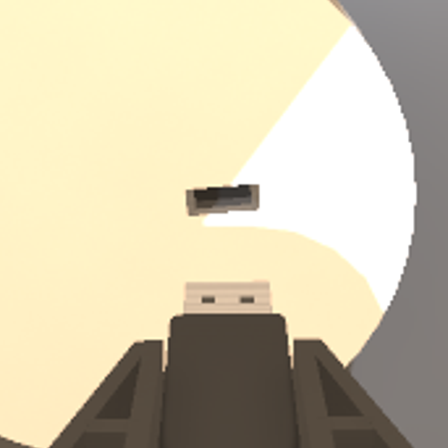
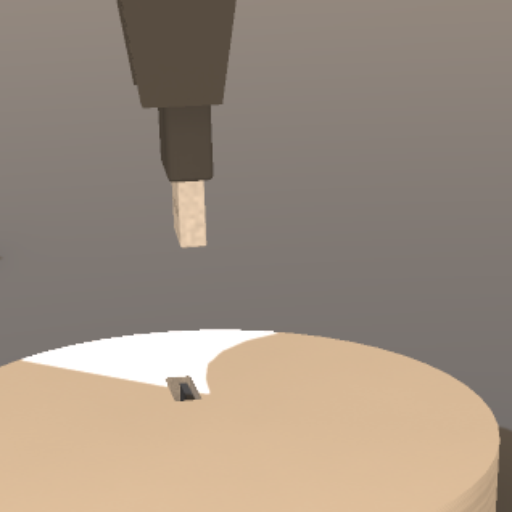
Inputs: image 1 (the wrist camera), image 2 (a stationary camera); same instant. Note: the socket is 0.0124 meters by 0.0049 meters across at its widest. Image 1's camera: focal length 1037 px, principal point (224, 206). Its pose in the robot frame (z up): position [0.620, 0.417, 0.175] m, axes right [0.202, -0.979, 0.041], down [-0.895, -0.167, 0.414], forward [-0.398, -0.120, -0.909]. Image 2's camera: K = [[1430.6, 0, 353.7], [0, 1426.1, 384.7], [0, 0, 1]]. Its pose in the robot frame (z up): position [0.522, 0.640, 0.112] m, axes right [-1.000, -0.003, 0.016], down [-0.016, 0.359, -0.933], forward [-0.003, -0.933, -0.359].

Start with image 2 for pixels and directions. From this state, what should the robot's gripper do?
Swing the held USB stick's back end 2.3° away from the camera, pivoting on its tip. Twist it 3.9° counterclockwise, as seen from its back end. Shift the held USB stick 0.2 cm left. Then push it straight in.
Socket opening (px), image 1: (223, 199)
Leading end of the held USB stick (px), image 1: (227, 294)
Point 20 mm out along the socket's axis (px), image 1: (228, 254)
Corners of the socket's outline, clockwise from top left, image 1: (184, 189), (259, 183), (261, 209), (187, 216)
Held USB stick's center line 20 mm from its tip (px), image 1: (228, 370)
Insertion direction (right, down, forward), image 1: [-0.04, -0.41, 0.91]
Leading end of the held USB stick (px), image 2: (190, 237)
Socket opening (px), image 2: (182, 388)
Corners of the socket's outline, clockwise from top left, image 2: (164, 377), (190, 375), (202, 399), (175, 401)
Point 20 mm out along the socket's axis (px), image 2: (179, 283)
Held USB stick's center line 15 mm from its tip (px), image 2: (186, 153)
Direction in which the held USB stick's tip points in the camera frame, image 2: [0.00, 0.92, 0.40]
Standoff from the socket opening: 2.9 cm
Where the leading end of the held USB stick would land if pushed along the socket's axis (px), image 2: (194, 388)
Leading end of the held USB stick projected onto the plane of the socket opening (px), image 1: (220, 210)
